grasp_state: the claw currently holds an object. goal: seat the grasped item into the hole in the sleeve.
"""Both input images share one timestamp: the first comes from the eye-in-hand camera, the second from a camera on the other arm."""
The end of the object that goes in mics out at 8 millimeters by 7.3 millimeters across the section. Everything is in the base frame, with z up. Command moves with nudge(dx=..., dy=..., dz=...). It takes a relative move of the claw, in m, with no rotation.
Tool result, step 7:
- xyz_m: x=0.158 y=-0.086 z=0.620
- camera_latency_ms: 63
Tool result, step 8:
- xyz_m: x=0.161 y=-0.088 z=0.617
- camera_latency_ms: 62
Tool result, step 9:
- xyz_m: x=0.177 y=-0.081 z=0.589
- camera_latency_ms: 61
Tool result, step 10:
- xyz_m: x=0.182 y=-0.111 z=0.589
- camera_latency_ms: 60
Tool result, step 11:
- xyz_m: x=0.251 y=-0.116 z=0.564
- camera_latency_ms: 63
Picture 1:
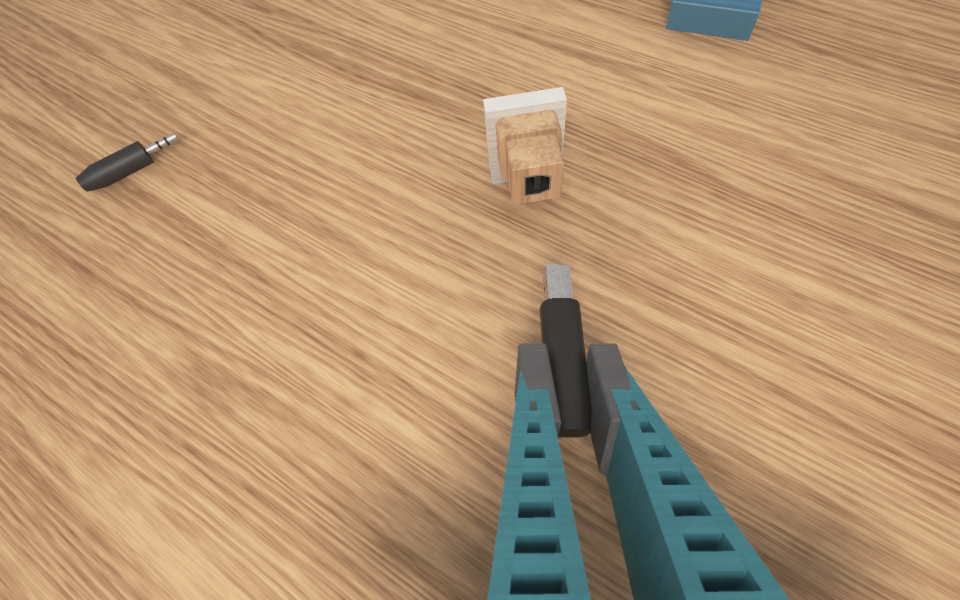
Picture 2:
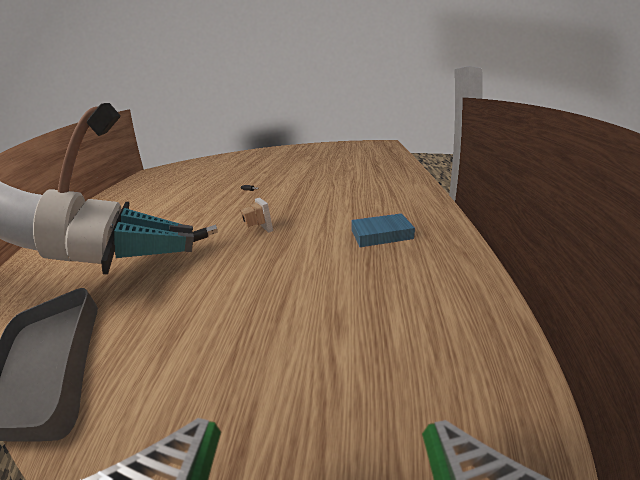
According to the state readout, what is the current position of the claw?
x=0.251 y=-0.116 z=0.564
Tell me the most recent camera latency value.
63 ms
